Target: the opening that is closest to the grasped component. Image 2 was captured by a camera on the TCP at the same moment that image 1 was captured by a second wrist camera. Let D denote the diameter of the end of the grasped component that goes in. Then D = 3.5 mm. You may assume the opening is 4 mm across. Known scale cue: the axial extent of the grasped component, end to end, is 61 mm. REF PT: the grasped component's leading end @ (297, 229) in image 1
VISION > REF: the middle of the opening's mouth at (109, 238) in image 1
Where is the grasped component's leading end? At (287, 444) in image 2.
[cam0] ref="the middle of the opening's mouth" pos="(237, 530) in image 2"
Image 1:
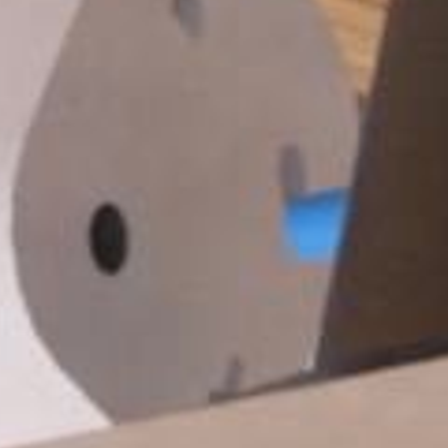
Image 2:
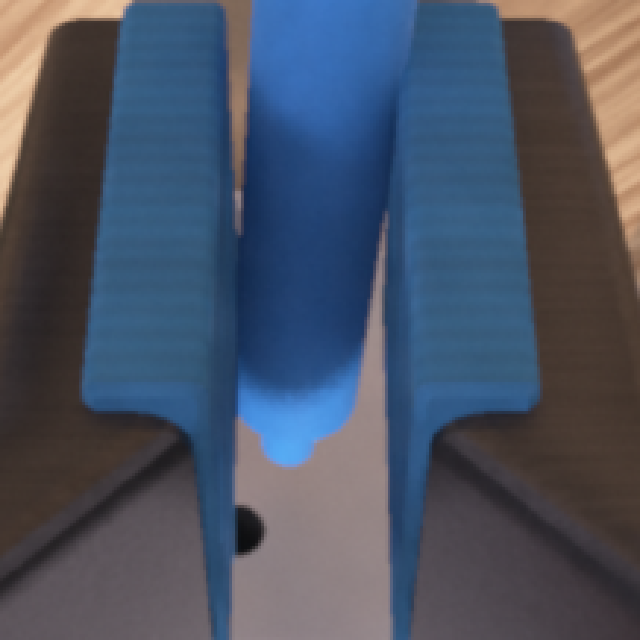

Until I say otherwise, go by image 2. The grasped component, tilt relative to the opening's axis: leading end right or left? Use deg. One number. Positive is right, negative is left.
+3
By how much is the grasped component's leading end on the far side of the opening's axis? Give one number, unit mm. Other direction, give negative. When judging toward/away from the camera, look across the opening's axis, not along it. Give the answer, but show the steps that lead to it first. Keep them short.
Image 2: leading end at (287, 444), opening at (237, 530)
Image 1: leading end at (297, 229), opening at (109, 238)
Let g be the gap along the axis, d the offset away from image 2's camera, and s the offset to the right in image 2
s ≈ 2.5 mm
In image 2 it looks 6.1 mm out along the axis: 0.41 g + 0.91 d - 0.02 s = 6.1
In image 1 it looks 9.9 mm out along the axis: 0.85 g + 0.38 d + 0.37 s = 9.9
Solving: g = 9.4 mm, d = 2.5 mm
Final answer: +2.5
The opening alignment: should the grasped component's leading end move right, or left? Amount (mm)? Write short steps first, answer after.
Leading end at (287, 444), opening at (237, 530)
Gap along the axis ≈ 9.6 mm
Pushed straight in, it lands at (276, 505)
Its miss has a component of 34.7 px right
Scale that way ≈ 14.11 px/mm
Offset = 34.7 / 14.11 = 2.5 mm
Final answer: left, 2.5 mm
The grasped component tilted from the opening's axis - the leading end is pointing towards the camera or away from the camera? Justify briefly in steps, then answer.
Leading end at (287, 444)
30 mm back along its center line: (322, 118)
If it were straight, that would be at (338, 178)
The difference has a component of 59.5 px away from the camera
At about 15.18 px/mm, that's 59.5 / 15.18 = 3.9 mm
Its rear end leans asin(3.9 / 30) = 7° that way, so its leading end points towards the camera
Final answer: towards
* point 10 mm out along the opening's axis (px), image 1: (275, 228)
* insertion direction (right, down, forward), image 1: [-0.97, 0.06, 0.24]
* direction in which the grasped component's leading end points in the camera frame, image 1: [-0.97, 0.19, 0.18]
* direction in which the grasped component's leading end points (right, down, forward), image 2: [-0.07, 0.66, 0.75]
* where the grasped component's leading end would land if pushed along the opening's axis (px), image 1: (143, 238)
